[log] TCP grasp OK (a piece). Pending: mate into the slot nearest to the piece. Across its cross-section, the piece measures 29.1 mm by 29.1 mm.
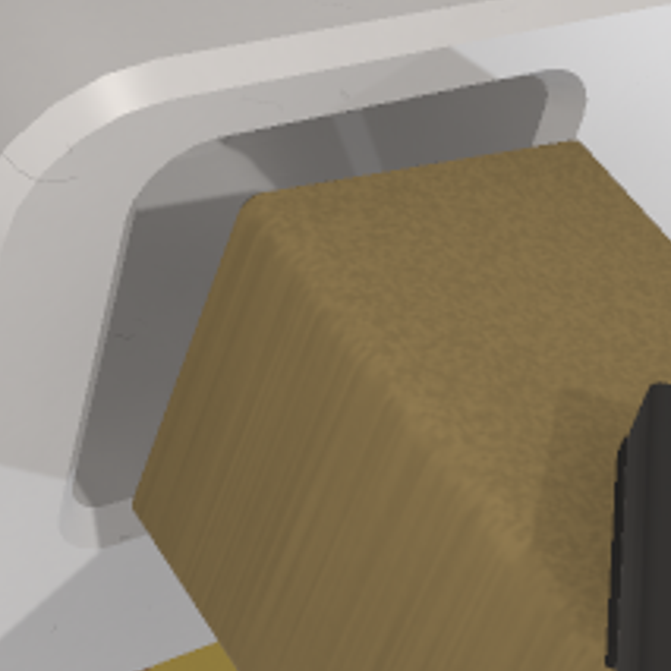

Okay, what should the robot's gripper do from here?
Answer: Twist the piece 4° counterclockwise, as seen from its tail end. Then slide it straight in.
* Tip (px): [359, 319]
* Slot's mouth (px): [330, 308]
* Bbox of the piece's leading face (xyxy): [130, 138, 579, 507]
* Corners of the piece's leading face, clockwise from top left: [245, 195], [579, 138], [450, 419], [130, 507]
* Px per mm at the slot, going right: 14.6
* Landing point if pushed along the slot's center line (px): [346, 303]
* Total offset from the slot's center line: 1 mm
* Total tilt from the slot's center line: 2°
